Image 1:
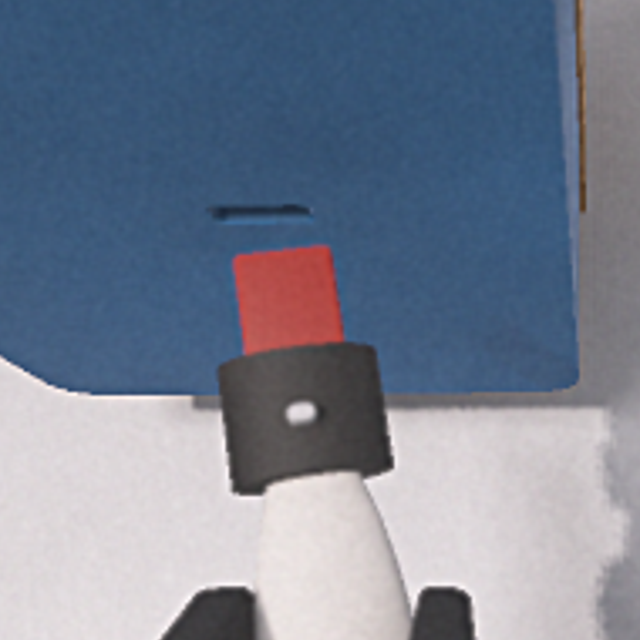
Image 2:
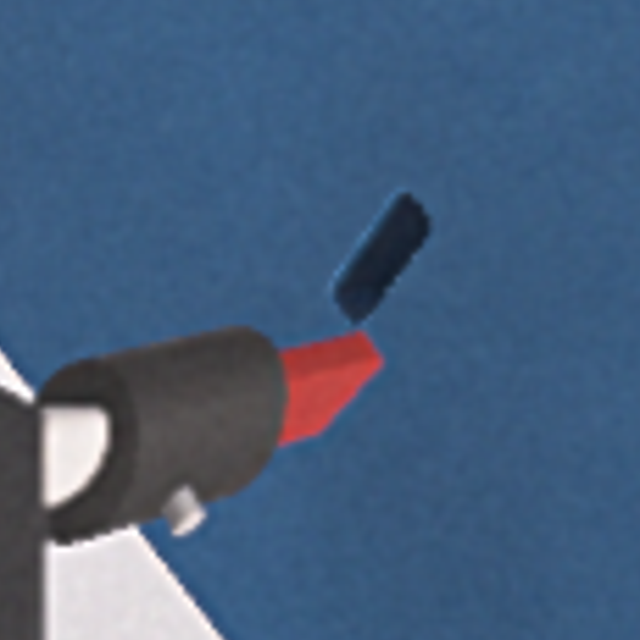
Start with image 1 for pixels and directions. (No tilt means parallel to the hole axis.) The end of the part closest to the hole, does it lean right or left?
It leans left.
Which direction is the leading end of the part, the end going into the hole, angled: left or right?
left
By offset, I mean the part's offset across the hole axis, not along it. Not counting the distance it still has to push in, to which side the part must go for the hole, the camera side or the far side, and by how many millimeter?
To the far side, 6 mm.
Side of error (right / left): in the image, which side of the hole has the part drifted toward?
Right
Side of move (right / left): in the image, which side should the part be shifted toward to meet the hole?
Left
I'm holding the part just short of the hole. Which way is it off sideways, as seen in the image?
Right.
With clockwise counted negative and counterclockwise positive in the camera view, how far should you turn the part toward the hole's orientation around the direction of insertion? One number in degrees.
+10°
